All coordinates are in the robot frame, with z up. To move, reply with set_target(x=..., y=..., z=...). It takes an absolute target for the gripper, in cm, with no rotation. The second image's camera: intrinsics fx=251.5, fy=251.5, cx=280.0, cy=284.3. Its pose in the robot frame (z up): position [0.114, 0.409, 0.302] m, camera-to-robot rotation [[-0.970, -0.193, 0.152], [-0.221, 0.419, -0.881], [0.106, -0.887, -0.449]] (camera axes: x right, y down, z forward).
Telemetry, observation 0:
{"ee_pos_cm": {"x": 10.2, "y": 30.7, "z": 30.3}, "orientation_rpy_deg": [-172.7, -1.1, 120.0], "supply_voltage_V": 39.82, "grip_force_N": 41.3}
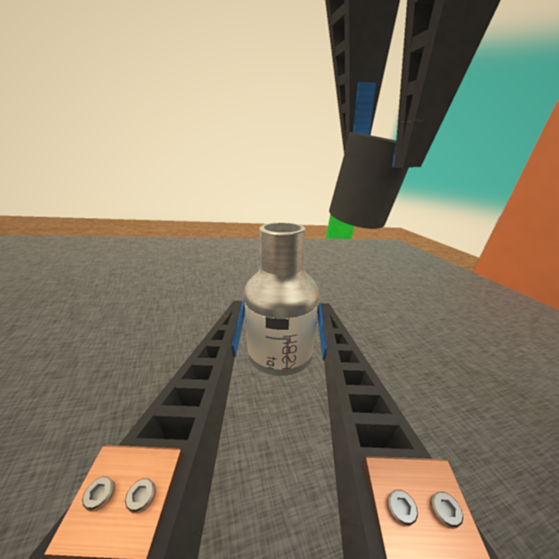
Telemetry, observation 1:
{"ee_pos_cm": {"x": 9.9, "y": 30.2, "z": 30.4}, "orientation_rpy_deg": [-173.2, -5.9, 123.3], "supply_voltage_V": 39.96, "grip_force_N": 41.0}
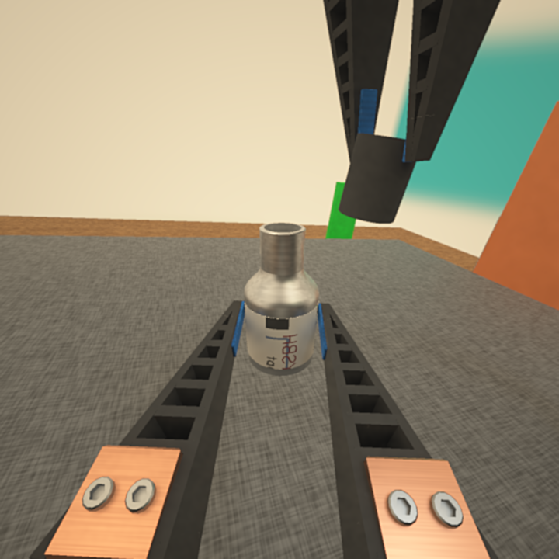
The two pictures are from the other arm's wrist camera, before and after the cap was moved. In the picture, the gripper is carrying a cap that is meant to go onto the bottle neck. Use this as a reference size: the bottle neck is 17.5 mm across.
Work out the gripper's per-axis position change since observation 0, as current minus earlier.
{"x": -0.3, "y": -0.5, "z": 0.1}
